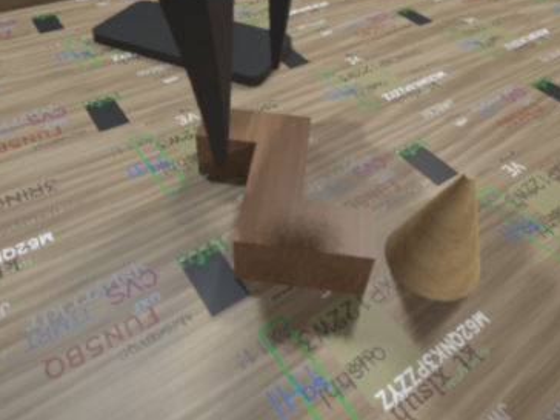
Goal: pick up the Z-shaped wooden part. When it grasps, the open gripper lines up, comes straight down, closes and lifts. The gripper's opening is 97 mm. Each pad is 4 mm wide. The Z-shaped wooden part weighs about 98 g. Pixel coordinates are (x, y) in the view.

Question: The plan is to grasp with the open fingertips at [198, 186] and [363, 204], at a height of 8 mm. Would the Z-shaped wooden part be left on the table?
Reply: No.
